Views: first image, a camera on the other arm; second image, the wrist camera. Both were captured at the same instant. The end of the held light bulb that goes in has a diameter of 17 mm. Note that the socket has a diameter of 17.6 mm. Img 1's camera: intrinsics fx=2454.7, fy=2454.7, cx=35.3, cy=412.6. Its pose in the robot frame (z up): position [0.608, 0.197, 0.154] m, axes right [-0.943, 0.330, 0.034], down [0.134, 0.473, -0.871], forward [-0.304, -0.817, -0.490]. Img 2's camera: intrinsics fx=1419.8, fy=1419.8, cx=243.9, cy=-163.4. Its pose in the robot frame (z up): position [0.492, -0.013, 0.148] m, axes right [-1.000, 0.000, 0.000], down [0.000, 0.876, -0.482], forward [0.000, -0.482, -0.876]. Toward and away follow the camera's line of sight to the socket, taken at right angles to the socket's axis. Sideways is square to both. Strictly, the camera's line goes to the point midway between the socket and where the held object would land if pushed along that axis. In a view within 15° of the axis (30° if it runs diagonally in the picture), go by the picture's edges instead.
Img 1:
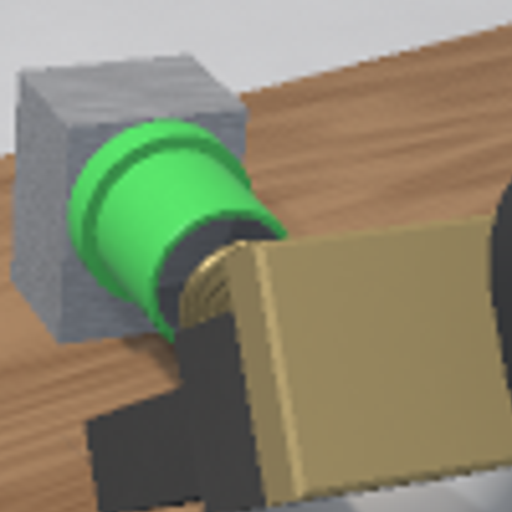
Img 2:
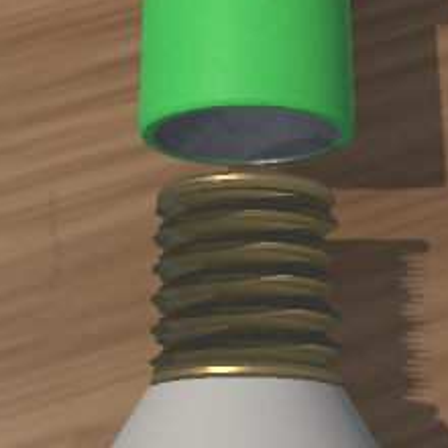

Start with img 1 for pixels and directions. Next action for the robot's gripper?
It's lined up and straight, so push it straight in.
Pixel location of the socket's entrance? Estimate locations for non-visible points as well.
(222, 280)
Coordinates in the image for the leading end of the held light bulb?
(239, 298)
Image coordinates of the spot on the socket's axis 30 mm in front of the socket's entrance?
(325, 393)
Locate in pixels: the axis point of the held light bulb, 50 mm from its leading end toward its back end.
(424, 505)
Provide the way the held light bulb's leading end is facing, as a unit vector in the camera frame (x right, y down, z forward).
[-0.33, -0.48, 0.82]
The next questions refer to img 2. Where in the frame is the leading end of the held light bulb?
(246, 193)
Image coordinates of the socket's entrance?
(246, 137)
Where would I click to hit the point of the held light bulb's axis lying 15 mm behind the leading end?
(245, 367)
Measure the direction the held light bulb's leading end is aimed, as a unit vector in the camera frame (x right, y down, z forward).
[0.01, -0.88, 0.48]
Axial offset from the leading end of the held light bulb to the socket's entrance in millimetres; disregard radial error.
5.3 mm
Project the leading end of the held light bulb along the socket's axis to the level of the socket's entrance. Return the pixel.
(246, 137)
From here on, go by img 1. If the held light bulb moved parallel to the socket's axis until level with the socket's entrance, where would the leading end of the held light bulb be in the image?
(222, 280)
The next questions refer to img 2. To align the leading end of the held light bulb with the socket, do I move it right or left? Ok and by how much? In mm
0.0 mm
